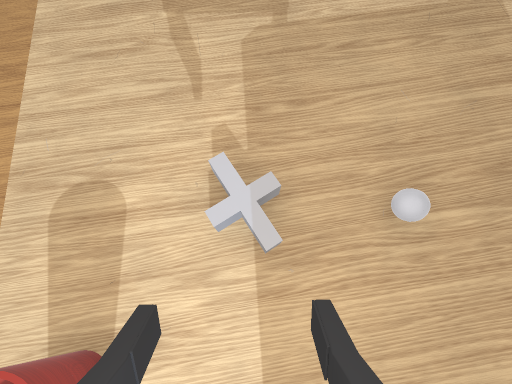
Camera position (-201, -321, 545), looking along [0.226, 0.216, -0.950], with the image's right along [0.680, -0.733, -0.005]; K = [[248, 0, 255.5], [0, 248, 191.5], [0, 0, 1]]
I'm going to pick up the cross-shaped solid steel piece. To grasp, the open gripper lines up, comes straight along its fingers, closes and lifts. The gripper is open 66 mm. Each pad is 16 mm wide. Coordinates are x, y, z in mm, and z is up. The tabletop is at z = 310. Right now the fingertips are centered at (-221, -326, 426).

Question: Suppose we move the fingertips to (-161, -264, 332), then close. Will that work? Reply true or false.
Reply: false

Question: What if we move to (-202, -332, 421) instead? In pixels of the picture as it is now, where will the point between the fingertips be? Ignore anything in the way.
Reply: (273, 290)
